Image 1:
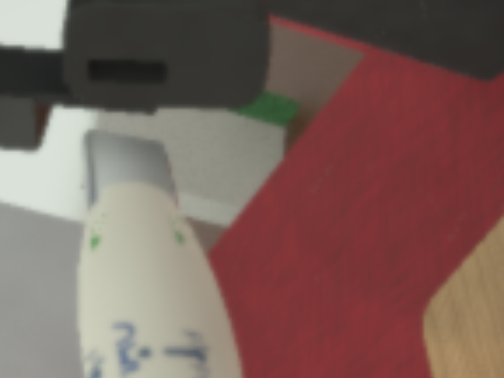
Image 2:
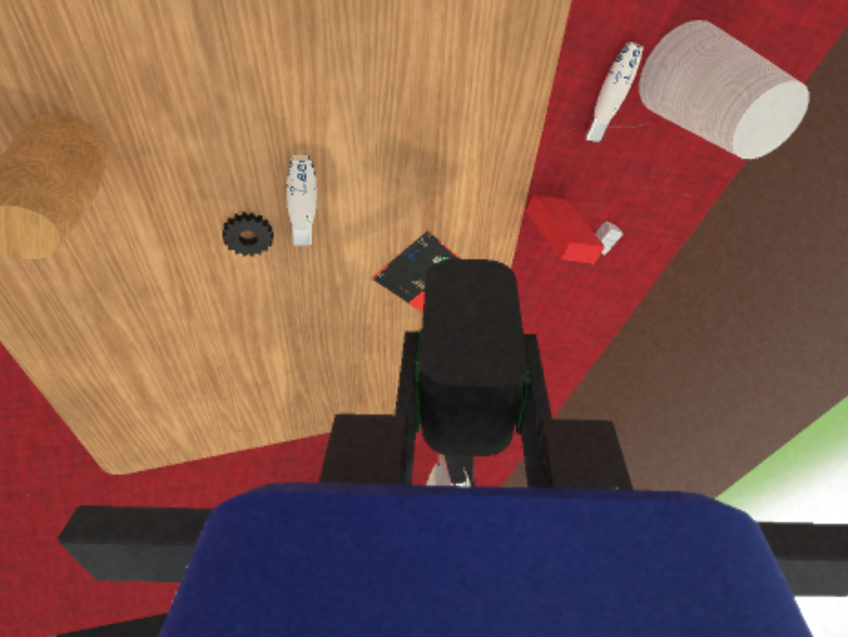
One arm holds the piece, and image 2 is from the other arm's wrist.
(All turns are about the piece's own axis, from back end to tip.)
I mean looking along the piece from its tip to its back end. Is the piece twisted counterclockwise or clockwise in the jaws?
counterclockwise
